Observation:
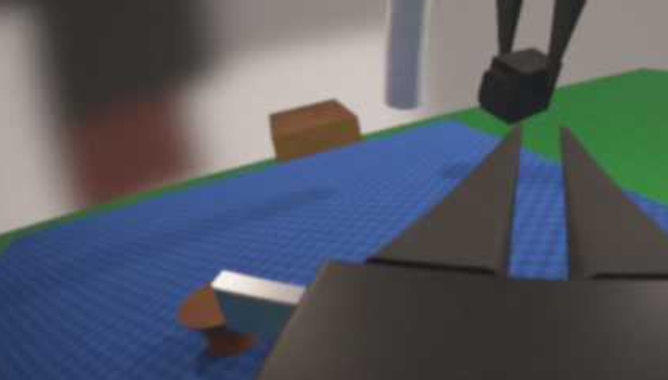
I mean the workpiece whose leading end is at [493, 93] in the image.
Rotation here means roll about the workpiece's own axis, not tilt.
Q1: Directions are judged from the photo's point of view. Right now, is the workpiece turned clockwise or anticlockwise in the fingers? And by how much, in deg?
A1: 17° clockwise

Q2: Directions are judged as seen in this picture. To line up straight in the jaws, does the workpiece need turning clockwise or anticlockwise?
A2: anticlockwise

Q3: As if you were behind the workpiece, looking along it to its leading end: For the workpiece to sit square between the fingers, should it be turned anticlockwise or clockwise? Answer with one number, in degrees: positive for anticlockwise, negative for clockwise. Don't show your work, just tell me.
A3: -17

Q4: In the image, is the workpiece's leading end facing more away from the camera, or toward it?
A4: toward

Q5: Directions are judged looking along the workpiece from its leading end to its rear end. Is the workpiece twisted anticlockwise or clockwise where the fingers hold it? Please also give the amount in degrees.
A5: 17° clockwise
